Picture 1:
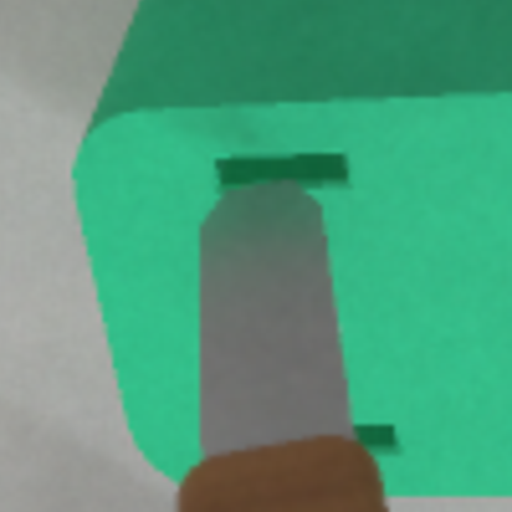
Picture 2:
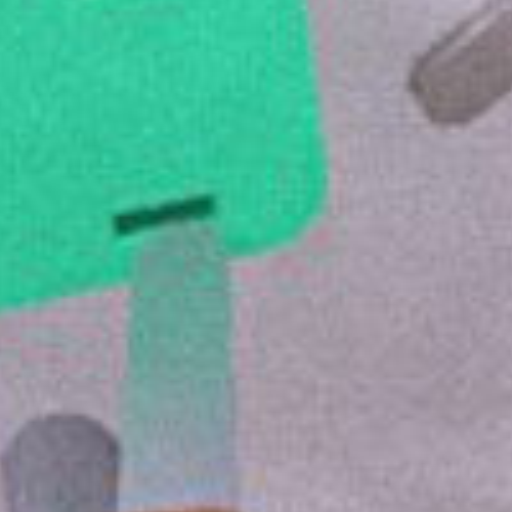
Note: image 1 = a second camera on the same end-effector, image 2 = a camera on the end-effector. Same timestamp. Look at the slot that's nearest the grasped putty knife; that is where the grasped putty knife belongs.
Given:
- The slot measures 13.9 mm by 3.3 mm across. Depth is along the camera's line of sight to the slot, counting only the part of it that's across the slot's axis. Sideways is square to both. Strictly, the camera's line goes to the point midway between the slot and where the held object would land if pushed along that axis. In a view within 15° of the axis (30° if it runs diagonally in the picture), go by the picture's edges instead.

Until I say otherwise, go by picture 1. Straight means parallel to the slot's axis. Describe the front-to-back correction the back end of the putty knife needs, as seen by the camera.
Leaning away from the camera
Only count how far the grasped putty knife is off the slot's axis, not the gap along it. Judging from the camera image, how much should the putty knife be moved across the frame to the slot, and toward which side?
1.7 mm toward the right
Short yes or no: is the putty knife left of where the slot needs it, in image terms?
Yes
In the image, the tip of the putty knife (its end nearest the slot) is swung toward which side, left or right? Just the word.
left
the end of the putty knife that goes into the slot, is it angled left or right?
left
